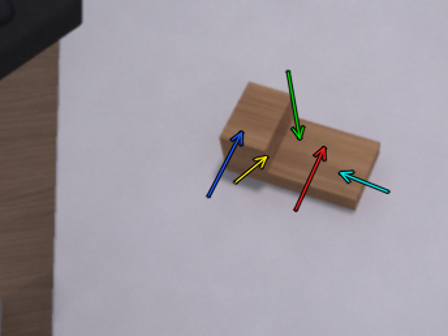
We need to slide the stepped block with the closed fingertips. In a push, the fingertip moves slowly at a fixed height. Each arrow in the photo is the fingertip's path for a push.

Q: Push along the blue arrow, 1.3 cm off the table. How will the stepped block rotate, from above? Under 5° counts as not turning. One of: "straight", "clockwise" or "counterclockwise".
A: clockwise
